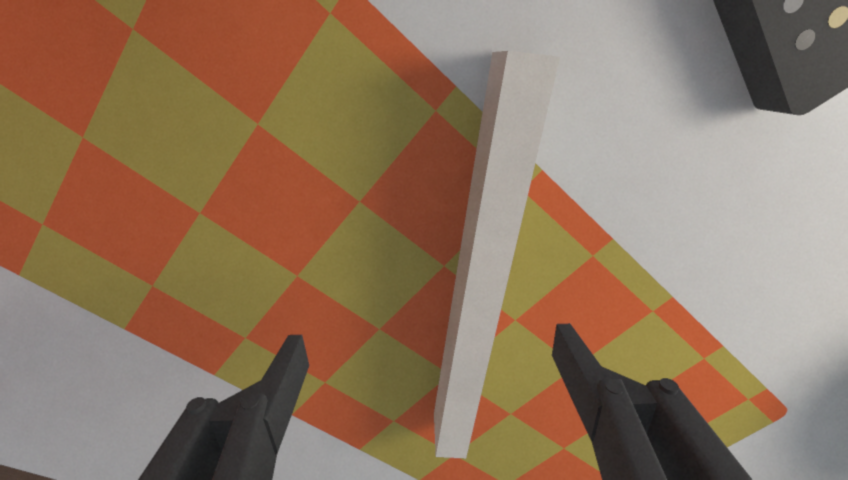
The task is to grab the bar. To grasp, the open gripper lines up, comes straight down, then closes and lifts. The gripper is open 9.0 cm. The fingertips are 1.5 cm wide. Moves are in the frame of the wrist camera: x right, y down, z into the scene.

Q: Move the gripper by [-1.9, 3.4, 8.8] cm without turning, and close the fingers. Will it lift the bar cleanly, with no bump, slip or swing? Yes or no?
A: No

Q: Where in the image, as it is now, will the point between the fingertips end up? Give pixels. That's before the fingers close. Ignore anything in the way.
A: [395, 360]

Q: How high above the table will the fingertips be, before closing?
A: 1.2 cm
